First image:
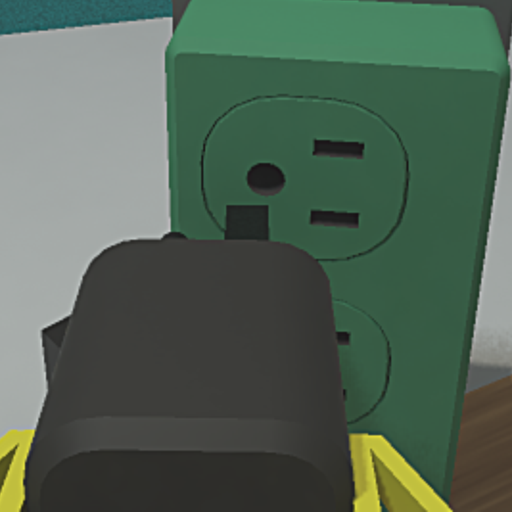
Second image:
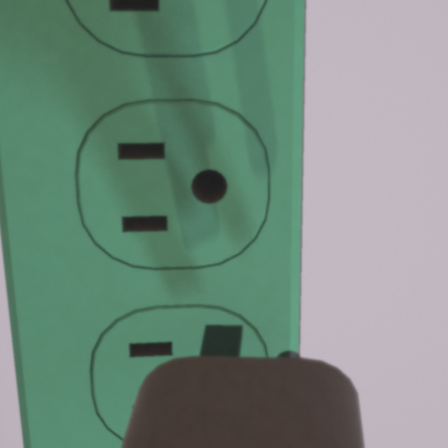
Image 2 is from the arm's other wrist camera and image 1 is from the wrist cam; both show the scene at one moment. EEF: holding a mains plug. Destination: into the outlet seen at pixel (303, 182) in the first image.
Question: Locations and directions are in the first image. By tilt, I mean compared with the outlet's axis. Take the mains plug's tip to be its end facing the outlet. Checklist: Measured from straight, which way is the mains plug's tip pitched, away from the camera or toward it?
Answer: The tip is pitched 4° away from the camera.
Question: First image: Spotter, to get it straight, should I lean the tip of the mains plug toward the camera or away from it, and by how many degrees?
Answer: Toward the camera, 4°
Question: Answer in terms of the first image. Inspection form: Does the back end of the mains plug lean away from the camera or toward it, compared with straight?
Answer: The back end leans 4° toward the camera.
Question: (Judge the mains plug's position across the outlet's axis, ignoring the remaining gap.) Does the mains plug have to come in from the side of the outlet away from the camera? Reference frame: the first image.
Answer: Yes
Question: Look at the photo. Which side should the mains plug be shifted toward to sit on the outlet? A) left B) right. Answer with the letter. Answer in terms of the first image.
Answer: B
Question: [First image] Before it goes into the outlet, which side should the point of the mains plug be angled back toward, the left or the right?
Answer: It should be angled back toward the right.
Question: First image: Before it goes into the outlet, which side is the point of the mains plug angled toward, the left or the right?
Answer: It's angled toward the left.
